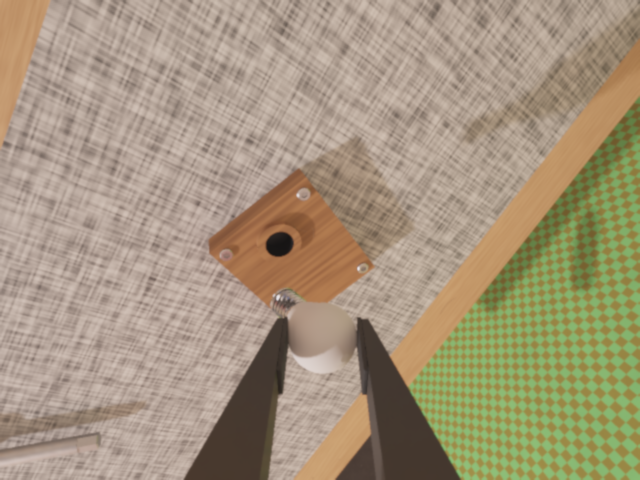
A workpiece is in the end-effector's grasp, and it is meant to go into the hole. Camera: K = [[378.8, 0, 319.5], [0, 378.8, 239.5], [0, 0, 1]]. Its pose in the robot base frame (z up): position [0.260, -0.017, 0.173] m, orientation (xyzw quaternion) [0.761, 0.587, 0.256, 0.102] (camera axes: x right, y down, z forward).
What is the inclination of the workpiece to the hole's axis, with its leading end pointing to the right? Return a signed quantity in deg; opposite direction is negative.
-21

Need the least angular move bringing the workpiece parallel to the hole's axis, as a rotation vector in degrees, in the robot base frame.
[21, -5, 0]

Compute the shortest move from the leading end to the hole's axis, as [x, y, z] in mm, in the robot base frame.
[-5.6, 6.6, 0.0]

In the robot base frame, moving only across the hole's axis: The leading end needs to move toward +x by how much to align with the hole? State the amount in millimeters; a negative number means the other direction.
-6

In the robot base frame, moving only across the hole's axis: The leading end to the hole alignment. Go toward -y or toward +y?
+y

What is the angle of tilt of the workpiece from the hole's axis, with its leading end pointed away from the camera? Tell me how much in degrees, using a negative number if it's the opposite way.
-6

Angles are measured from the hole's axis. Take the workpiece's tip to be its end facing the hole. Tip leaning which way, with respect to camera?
Toward the camera.

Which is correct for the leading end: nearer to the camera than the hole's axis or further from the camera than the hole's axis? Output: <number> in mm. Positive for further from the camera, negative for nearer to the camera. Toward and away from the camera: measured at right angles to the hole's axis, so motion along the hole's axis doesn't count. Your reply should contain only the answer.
5
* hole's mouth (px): [279, 244]
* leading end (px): [282, 299]
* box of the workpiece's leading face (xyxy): [269, 286, 294, 312]
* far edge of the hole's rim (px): [283, 256]
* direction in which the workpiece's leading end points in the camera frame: [-0.61, -0.39, 0.69]
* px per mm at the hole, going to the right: 2.1
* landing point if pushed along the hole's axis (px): [269, 258]
